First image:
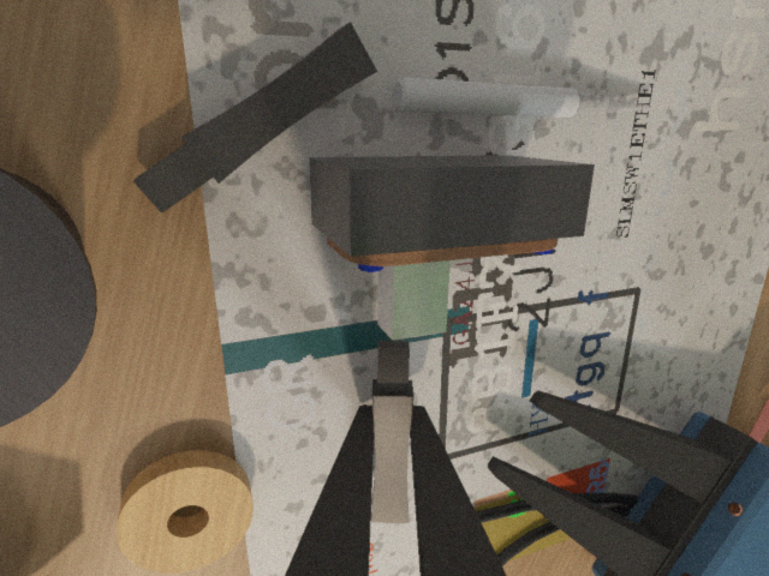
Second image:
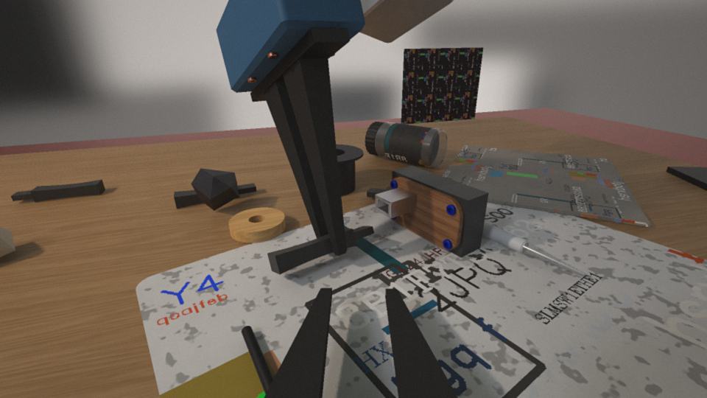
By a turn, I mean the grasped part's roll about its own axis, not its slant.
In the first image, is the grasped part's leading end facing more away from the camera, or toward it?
toward
